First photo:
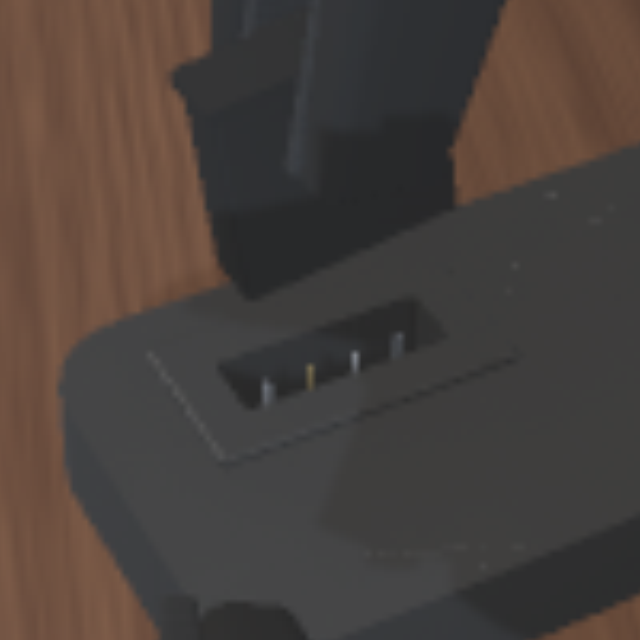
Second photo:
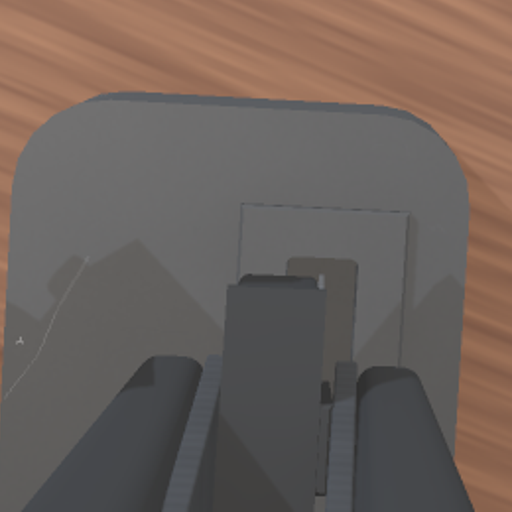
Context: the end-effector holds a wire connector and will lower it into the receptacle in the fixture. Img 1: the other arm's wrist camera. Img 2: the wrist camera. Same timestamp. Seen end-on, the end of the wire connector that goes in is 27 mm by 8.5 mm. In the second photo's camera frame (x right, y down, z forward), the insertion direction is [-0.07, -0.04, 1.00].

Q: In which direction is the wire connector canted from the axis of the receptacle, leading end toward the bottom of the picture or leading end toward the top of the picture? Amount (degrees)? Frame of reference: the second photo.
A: down, 8 degrees

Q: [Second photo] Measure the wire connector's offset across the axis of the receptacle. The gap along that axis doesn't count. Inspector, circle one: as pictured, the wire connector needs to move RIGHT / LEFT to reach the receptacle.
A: Right

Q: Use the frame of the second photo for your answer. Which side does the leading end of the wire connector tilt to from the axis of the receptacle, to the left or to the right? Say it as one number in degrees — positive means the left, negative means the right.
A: 2

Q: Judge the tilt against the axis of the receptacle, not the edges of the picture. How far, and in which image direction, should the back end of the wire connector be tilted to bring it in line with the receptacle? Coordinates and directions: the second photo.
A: 2° to the left

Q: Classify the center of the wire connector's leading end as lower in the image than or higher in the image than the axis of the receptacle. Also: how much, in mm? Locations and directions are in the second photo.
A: higher, 3 mm

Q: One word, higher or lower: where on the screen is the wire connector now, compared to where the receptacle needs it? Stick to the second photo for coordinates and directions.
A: higher
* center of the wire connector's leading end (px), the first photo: (338, 234)
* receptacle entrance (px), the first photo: (333, 351)
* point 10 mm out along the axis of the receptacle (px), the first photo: (334, 288)
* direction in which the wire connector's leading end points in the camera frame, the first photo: [0.16, 0.78, 0.61]
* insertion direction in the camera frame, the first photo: [0.02, 0.81, 0.58]
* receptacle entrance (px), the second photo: (316, 366)
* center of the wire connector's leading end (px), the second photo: (271, 399)
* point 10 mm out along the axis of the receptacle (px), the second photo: (315, 389)
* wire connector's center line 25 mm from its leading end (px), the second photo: (267, 443)
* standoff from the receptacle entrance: 23 mm
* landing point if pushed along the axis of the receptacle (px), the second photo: (279, 347)
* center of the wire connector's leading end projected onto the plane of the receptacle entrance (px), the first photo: (335, 381)

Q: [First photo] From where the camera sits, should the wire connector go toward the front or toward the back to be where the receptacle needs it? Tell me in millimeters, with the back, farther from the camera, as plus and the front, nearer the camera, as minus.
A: +5 mm

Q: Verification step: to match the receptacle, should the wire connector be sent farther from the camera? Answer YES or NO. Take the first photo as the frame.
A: YES

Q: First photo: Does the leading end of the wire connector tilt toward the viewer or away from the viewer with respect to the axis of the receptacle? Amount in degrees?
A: away, 3 degrees

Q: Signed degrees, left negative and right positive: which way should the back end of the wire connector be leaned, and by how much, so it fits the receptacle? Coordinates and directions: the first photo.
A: +7°

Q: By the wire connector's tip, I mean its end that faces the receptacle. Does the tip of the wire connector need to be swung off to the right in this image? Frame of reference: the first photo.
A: No.
